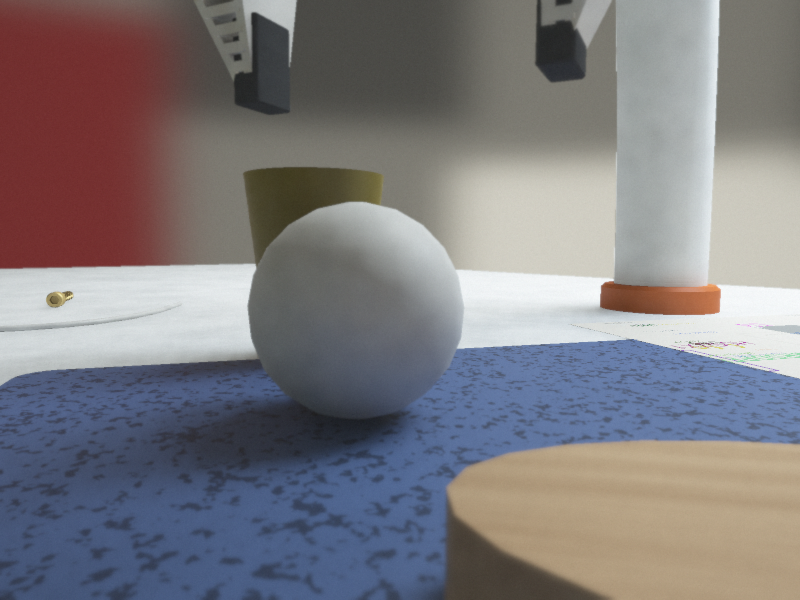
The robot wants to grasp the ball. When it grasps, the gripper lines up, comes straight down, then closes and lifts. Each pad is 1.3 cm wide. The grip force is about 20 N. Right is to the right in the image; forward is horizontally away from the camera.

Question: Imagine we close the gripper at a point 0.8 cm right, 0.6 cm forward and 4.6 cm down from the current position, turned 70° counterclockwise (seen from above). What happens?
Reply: It slips out of the fingers as they lift.
